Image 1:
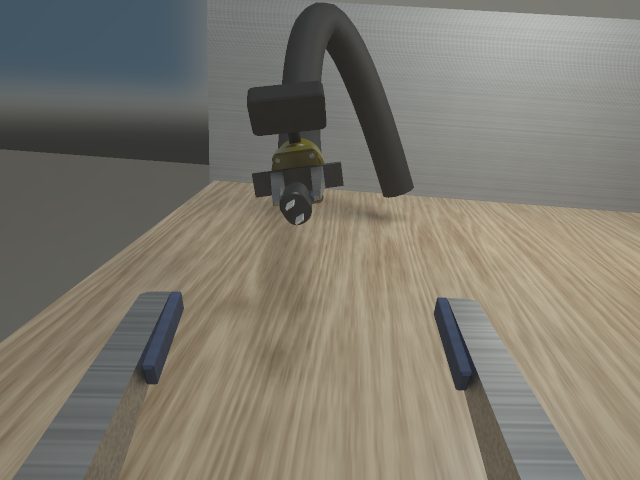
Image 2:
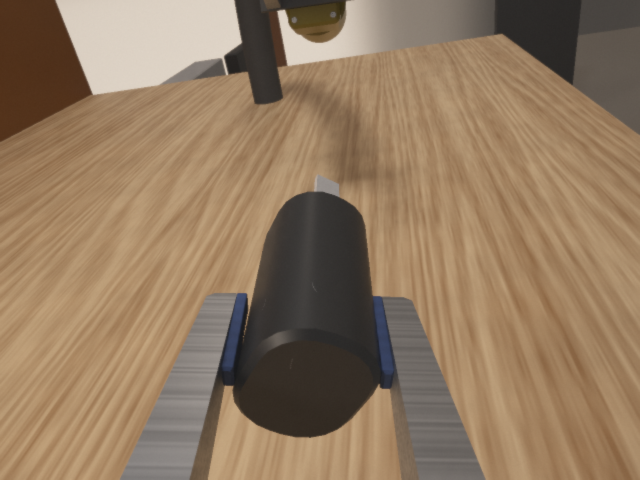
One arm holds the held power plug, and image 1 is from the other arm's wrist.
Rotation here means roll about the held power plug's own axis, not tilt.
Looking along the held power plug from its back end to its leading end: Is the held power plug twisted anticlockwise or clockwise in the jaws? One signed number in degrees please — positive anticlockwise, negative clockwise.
-25
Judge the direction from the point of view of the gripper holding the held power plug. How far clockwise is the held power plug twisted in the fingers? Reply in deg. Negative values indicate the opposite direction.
25
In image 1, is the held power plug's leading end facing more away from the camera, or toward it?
toward
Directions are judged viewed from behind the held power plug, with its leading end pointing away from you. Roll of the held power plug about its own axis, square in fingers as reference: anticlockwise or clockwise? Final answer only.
clockwise
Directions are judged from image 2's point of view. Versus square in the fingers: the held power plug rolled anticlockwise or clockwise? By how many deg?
25 deg clockwise
